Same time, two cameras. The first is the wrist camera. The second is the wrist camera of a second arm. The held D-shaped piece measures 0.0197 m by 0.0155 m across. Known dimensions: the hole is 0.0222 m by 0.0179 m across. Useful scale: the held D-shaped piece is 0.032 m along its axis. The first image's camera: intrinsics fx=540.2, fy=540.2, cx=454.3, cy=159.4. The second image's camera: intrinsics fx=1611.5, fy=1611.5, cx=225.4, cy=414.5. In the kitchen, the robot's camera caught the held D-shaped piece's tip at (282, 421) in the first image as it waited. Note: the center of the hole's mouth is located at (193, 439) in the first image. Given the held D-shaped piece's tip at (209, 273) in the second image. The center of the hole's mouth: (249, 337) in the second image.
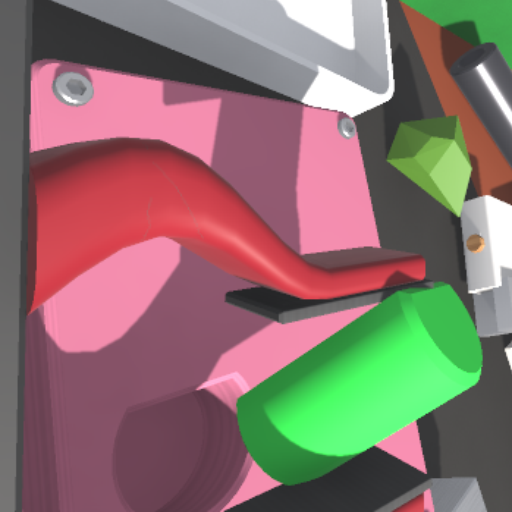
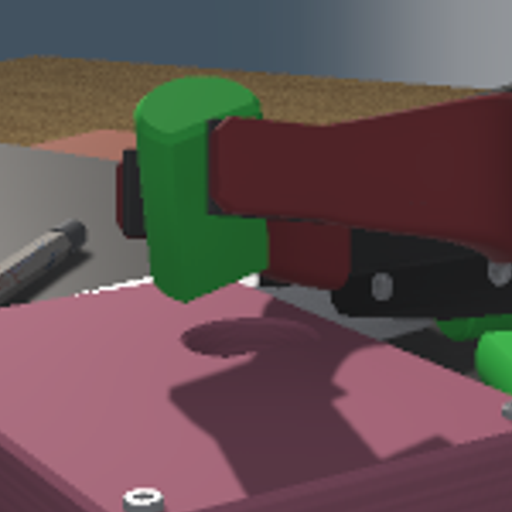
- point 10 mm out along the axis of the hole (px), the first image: (233, 436)
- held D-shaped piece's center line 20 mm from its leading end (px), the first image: (380, 358)
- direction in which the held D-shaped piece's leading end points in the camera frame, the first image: [-0.80, 0.57, 0.21]
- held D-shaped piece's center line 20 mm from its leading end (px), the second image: (202, 173)
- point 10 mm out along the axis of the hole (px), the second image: (248, 280)
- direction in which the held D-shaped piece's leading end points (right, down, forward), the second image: [0.05, 0.74, 0.67]
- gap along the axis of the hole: 12.2 mm
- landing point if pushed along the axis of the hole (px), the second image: (212, 343)
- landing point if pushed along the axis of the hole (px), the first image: (233, 426)
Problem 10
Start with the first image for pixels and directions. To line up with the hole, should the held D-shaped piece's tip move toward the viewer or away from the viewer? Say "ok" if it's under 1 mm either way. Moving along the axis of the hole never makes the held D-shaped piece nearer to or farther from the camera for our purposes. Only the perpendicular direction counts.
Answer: toward
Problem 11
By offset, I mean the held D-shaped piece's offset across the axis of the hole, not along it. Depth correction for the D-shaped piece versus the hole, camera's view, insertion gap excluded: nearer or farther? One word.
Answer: nearer
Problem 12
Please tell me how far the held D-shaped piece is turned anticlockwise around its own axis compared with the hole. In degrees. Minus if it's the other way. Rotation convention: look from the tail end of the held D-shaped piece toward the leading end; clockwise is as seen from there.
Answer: 1
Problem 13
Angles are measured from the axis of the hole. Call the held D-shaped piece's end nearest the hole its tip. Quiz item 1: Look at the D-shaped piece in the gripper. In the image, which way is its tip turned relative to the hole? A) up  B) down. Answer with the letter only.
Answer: B
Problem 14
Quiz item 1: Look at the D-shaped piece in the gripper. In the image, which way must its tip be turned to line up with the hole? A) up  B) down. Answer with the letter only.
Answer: A
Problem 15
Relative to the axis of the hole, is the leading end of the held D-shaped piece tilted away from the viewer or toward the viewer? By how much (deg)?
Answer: toward, 7°
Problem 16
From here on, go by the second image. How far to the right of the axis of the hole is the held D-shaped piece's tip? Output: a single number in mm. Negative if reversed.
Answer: -6.4
